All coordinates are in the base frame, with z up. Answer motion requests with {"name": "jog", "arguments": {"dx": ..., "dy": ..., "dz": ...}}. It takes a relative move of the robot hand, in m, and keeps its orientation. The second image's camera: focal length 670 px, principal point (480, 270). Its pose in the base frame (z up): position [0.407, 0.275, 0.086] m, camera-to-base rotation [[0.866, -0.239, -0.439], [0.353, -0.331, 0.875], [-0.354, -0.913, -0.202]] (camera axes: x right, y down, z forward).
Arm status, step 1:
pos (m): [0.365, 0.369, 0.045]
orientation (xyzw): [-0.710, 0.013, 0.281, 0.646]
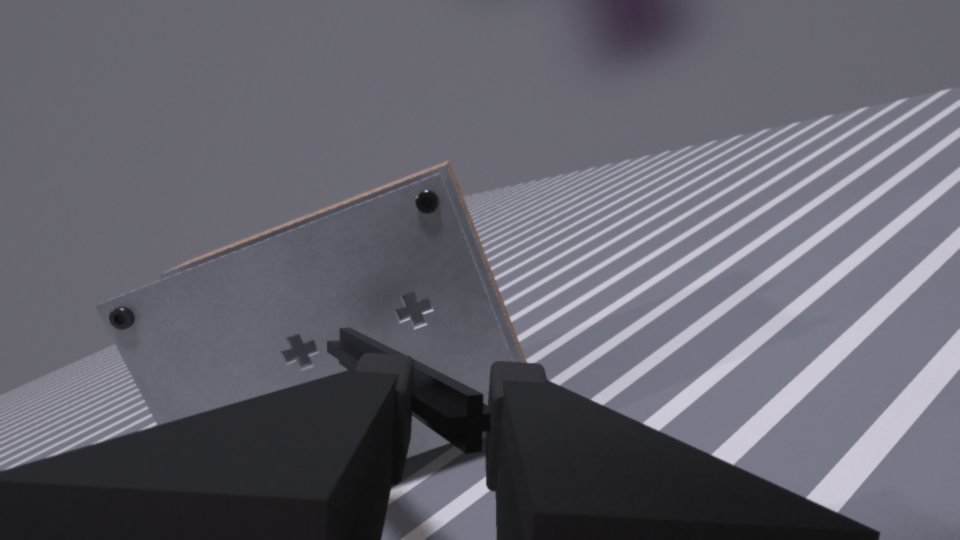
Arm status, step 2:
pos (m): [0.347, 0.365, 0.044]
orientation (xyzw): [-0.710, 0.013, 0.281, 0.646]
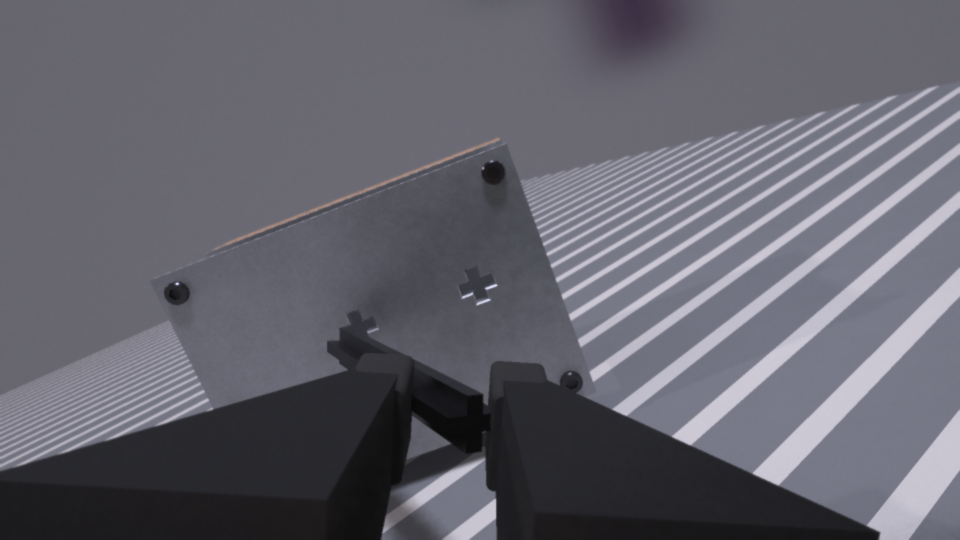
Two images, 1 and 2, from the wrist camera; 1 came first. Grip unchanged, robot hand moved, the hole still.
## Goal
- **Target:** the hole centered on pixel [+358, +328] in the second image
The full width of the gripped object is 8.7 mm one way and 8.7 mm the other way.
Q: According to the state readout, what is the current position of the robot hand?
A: [0.347, 0.365, 0.044]
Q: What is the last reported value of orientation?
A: [-0.710, 0.013, 0.281, 0.646]
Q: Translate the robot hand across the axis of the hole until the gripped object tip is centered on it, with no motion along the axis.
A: {"name": "jog", "arguments": {"dx": 0.001, "dy": 0.001, "dz": 0.000}}
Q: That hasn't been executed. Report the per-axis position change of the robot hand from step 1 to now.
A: [-0.018, -0.004, -0.001]
